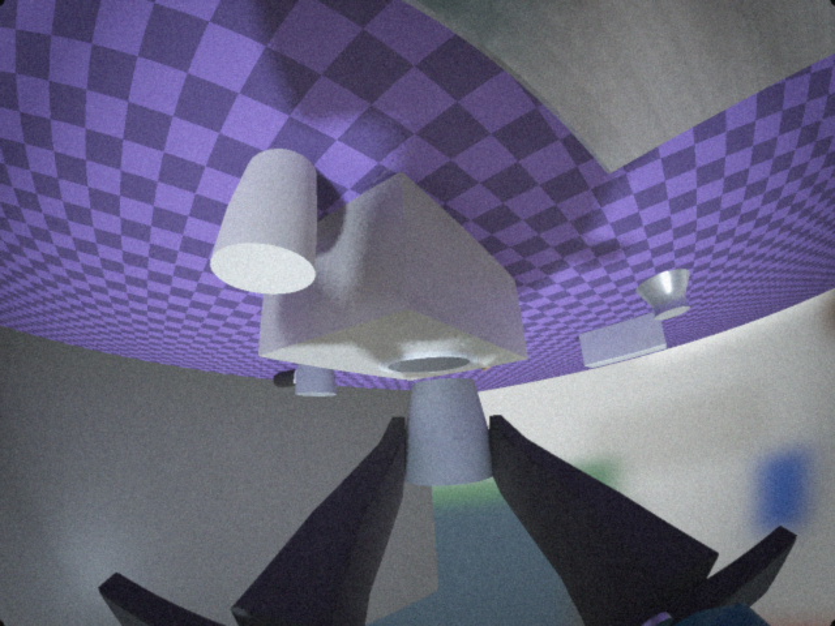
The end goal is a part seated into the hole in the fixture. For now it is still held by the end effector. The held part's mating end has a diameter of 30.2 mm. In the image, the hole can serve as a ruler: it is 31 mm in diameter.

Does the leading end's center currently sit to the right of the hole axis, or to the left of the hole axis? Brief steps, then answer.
Leading end at (443, 383), hole at (428, 365)
Gap along the axis ≈ 7.1 mm
Pushed straight in, it lands at (442, 364)
Its miss has a component of 13.1 px to the right
Scale that way ≈ 2.66 px/mm
Offset = 13.1 / 2.66 = 4.9 mm
So: right

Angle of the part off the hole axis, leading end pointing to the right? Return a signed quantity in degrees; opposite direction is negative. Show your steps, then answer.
Leading end at (443, 383)
30 mm back along its center line: (448, 463)
If it were straight, that would be at (449, 463)
The difference has a component of 1.5 px to the left
At about 2.78 px/mm, that's 1.5 / 2.78 = 0.5 mm
Its rear end leans asin(0.5 / 30) = 1° that way, so its leading end points to the right
So: +1

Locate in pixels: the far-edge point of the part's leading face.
(443, 387)

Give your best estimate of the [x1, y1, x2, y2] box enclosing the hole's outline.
[387, 356, 470, 372]

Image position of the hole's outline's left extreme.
(388, 368)

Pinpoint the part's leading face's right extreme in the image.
(474, 381)

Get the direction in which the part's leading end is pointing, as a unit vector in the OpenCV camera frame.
[-0.05, -0.93, 0.36]

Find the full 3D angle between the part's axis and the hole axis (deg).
2 deg
